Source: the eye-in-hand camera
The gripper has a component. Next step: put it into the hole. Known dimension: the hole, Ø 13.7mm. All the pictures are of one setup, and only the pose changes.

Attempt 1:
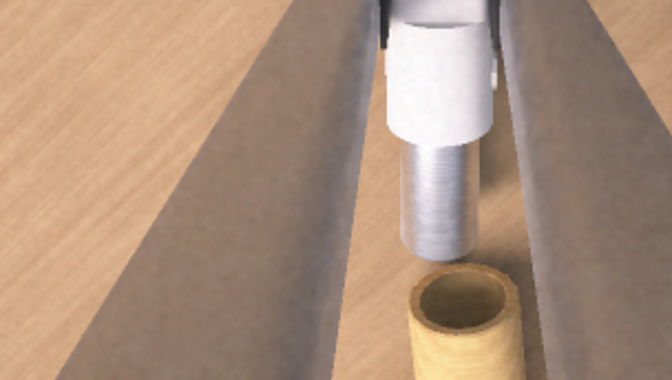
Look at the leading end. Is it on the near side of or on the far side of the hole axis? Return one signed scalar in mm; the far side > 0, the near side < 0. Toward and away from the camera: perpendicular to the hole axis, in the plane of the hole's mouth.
0.7

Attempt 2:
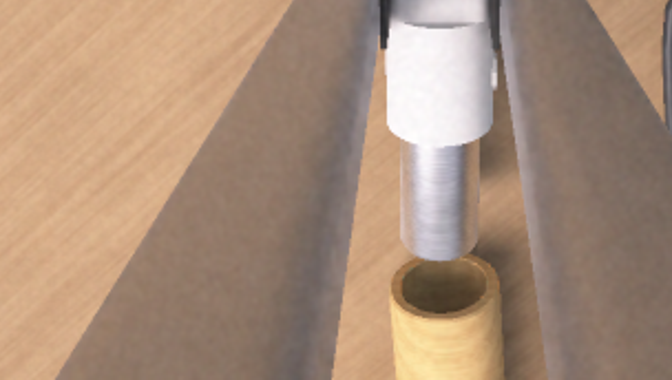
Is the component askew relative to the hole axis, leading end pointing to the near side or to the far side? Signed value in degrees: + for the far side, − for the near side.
0
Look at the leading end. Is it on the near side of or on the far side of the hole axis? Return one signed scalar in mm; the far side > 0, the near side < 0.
-1.9

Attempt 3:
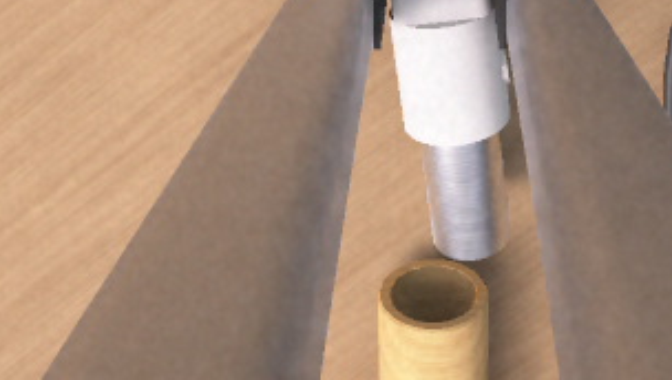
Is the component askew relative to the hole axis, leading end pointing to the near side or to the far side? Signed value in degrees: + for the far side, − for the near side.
0
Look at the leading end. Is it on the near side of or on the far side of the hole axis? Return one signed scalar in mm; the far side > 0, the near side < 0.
-1.6

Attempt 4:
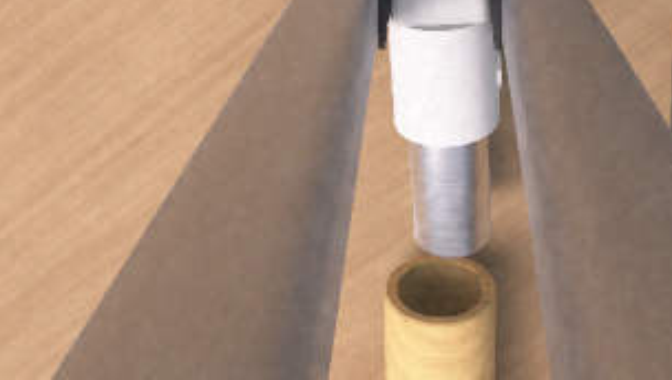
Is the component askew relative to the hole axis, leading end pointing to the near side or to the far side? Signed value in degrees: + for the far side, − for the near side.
2
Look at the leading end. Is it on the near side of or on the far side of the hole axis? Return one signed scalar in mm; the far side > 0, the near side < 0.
0.9

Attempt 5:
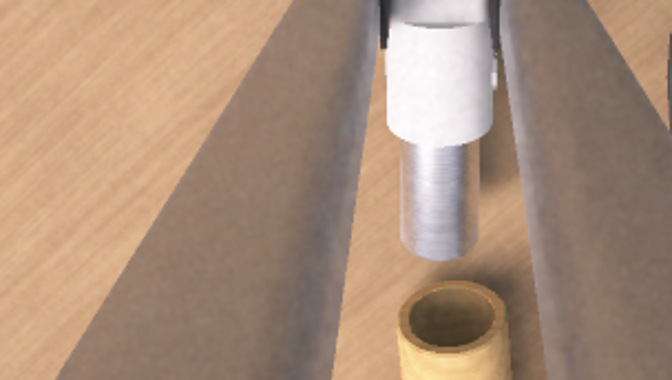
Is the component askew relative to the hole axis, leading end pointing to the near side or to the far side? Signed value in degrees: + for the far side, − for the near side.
0

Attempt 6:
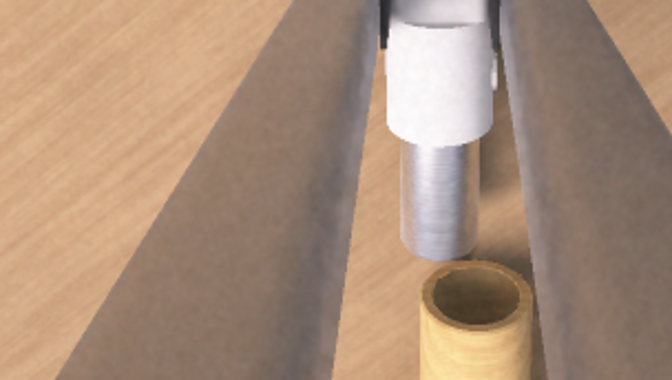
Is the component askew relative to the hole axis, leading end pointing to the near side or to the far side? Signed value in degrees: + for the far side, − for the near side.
0
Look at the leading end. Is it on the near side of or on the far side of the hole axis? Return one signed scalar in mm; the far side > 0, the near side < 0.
1.2
